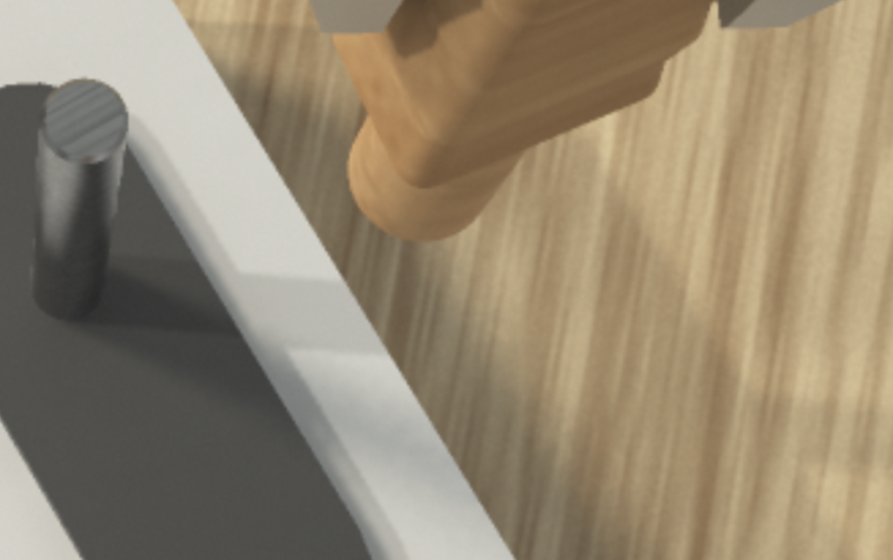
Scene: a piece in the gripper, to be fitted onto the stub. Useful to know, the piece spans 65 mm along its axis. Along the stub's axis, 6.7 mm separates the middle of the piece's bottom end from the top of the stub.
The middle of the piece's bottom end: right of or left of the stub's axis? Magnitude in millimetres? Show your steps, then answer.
Leading end at [419, 173], stub at [84, 119]
Gap along the axis ≈ 6.7 mm
Pushed straight on, it lands at [406, 200]
Its miss has a component of 331.8 px right
Scale that way ≈ 12.06 px/mm
Offset = 331.8 / 12.06 = 27.5 mm
Final answer: 27.5 mm right

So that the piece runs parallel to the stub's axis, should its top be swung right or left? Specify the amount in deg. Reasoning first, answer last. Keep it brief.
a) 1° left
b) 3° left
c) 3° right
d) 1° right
Leading end at [419, 173]
20 mm back along its center line: [483, 73]
If it were straight, that would be at [466, 81]
The difference has a component of 14.3 px right
At about 13.99 px/mm, that's 14.3 / 13.99 = 1.0 mm
Its top leans asin(1.0 / 20) = 3° that way, so its leading end points left
Final answer: b

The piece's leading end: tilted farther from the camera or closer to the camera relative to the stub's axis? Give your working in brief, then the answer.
Leading end at [419, 173]
20 mm back along its center line: [483, 73]
If it were straight, that would be at [466, 81]
The difference has a component of 12.8 px farther from the camera
At about 13.37 px/mm, that's 12.8 / 13.37 = 1.0 mm
Its top leans asin(1.0 / 20) = 3° that way, so its leading end points closer to the camera
Final answer: closer

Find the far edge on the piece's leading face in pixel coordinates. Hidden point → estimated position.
[438, 107]

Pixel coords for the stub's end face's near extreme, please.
[73, 155]
